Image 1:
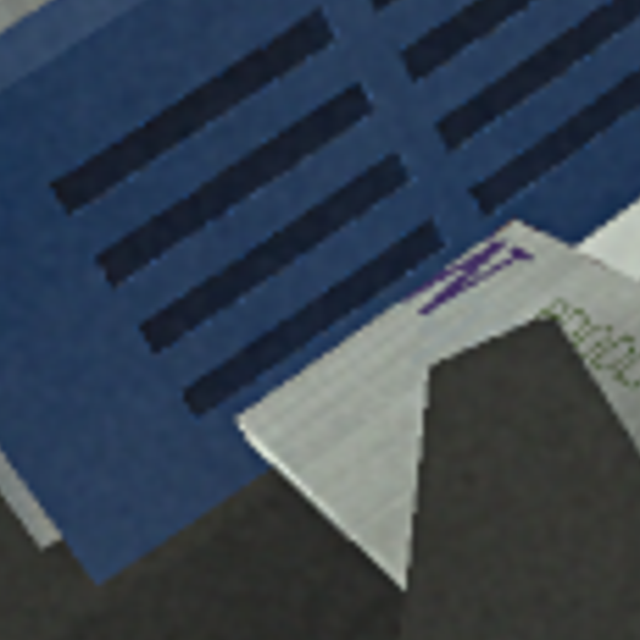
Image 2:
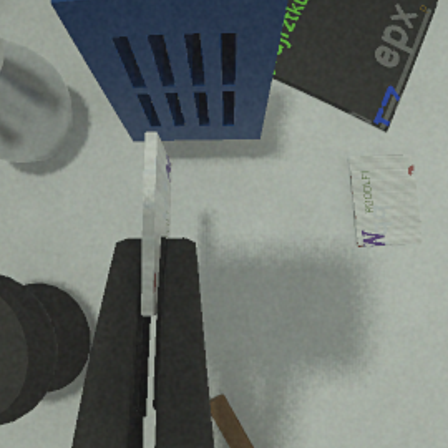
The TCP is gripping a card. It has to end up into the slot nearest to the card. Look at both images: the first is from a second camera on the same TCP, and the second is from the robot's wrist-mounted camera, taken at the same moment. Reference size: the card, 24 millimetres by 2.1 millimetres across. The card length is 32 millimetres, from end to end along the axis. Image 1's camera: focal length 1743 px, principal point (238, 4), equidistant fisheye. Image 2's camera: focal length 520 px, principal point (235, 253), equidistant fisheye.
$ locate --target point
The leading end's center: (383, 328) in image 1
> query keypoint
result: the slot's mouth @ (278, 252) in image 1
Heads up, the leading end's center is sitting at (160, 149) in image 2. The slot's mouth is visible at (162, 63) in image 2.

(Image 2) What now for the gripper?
It's lined up and straight, so guide it straight in.
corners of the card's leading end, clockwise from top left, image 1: (234, 417), (512, 217), (524, 240), (248, 439)
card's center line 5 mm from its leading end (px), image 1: (417, 351)
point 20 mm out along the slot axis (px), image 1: (390, 332)
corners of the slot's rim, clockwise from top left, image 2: (147, 35), (162, 35), (175, 86), (162, 86)
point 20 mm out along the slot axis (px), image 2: (160, 155)
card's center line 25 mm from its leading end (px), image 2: (157, 276)
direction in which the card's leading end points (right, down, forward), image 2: [0.00, -1.00, 0.07]
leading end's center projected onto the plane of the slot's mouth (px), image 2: (162, 63)
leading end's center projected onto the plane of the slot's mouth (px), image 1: (279, 252)
